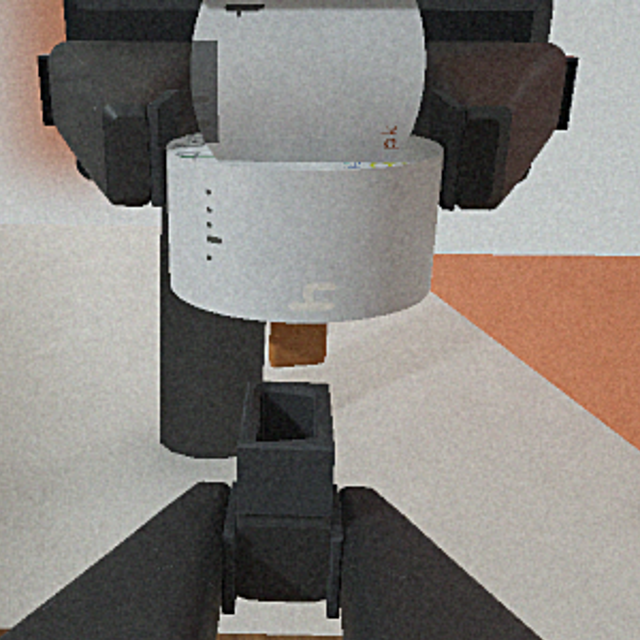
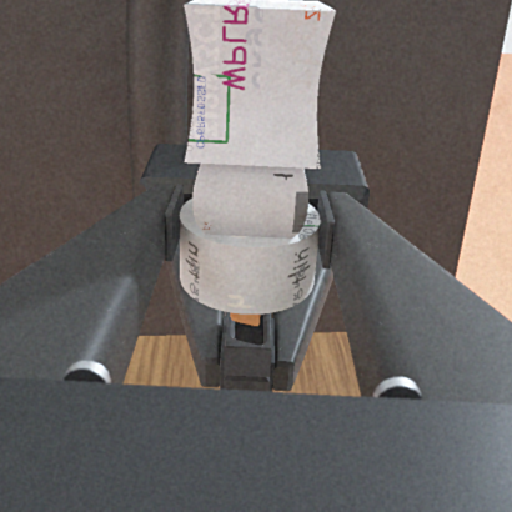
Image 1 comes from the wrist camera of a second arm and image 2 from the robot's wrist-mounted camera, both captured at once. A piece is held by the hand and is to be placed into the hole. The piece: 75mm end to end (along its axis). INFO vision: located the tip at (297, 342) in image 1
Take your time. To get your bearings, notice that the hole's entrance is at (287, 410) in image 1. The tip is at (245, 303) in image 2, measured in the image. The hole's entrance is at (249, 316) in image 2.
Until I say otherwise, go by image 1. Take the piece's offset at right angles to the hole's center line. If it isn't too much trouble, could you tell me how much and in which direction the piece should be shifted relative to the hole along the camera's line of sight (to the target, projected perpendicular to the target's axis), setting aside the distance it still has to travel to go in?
5 mm toward the camera
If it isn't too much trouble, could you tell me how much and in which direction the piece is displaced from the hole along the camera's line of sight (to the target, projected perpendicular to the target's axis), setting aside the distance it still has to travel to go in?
5 mm away from the camera
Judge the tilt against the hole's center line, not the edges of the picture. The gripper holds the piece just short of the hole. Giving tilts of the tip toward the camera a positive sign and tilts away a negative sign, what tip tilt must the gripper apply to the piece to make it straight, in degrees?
+3°
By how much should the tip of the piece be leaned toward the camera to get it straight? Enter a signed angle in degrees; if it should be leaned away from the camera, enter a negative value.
3°
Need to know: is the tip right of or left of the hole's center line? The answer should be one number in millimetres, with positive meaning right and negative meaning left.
1
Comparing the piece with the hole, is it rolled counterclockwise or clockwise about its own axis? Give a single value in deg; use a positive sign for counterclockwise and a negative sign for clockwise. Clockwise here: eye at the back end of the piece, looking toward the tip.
0
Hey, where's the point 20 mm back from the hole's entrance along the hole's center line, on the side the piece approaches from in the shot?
(292, 264)
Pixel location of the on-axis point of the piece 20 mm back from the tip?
(302, 194)
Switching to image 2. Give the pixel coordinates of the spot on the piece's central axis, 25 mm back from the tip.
(249, 217)
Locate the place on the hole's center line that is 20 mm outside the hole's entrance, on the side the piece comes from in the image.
(251, 255)
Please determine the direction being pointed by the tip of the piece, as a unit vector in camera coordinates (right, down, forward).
[-0.04, 0.92, 0.39]
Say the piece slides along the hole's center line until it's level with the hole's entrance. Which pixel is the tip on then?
(244, 328)
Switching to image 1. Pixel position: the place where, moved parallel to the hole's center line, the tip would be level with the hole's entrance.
(295, 398)
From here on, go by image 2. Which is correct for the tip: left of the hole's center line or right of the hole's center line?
Left
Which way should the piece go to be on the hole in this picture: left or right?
right
